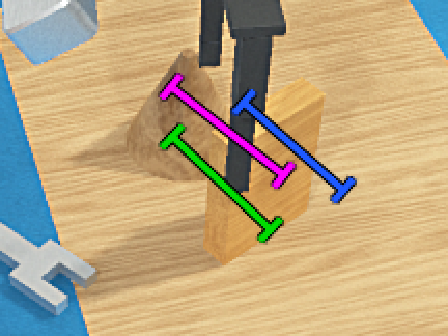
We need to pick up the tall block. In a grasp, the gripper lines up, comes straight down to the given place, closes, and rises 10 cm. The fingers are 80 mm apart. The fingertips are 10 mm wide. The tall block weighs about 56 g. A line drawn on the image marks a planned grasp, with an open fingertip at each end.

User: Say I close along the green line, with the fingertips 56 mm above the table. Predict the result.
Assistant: It's held firmly, and lifts cleanly.
